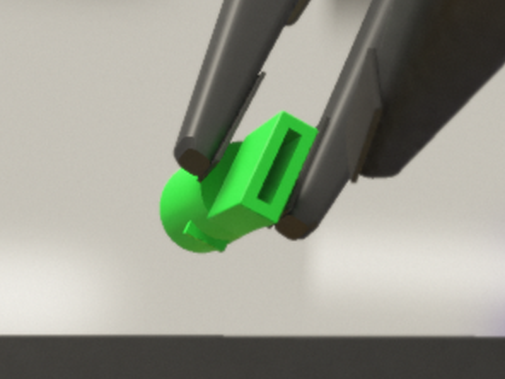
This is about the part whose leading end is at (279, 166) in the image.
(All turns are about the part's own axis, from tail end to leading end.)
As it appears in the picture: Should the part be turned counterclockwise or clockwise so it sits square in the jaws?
clockwise
